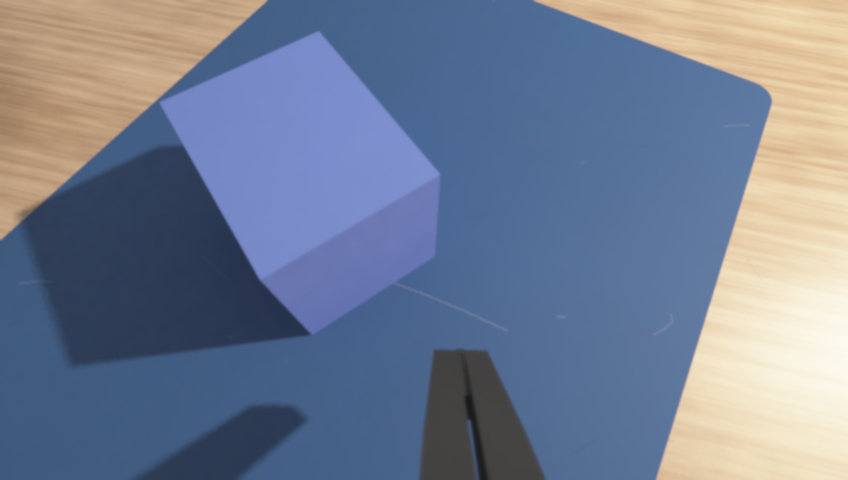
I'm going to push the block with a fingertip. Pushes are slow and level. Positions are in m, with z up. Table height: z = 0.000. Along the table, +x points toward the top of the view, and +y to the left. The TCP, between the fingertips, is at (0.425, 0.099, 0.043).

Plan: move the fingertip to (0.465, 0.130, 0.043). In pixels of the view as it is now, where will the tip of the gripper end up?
(354, 225)

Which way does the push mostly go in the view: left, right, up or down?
up

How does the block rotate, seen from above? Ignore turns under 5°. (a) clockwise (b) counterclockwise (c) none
c
